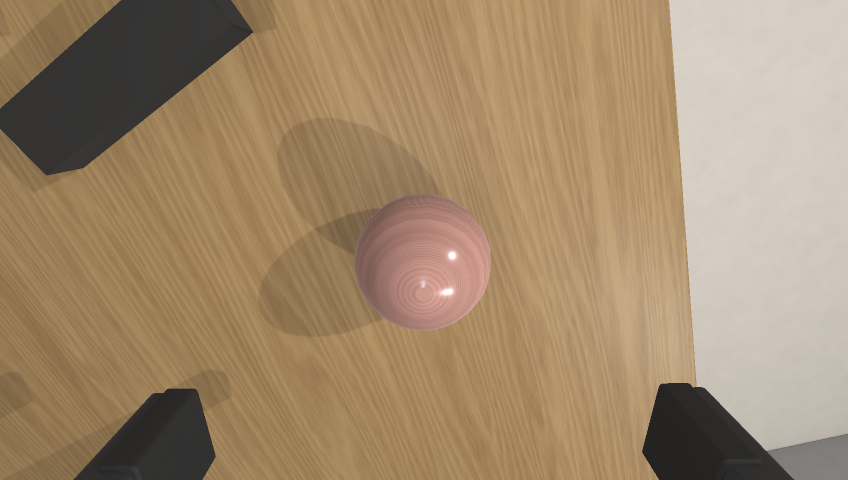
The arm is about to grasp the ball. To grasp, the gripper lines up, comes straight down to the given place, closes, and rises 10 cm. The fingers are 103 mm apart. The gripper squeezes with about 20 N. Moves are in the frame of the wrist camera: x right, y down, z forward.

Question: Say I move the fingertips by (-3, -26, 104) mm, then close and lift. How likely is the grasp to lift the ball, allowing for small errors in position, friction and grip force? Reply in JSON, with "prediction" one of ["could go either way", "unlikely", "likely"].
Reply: {"prediction": "likely"}
